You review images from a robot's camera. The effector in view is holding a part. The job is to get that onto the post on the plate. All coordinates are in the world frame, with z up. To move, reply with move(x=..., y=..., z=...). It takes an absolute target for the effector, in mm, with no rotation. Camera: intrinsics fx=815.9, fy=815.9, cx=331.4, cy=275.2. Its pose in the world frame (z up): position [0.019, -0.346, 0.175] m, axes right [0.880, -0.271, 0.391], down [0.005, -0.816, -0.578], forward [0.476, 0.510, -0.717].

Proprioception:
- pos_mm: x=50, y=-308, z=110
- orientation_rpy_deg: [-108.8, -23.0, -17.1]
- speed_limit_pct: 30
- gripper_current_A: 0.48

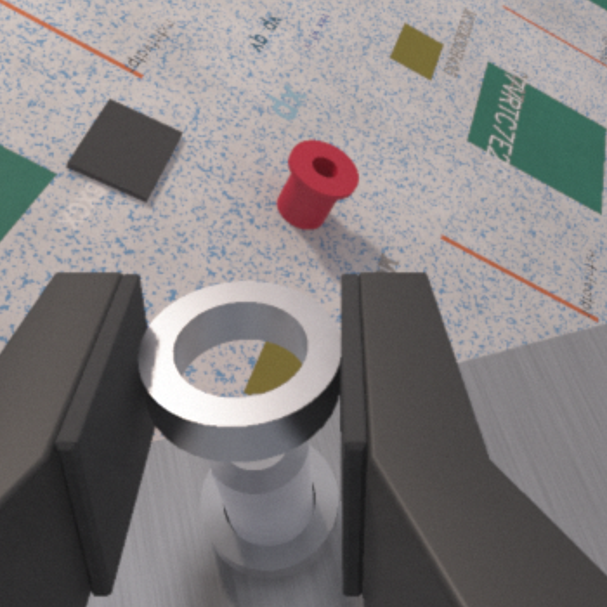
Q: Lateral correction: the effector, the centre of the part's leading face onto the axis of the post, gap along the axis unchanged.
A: move(x=50, y=-308, z=110)
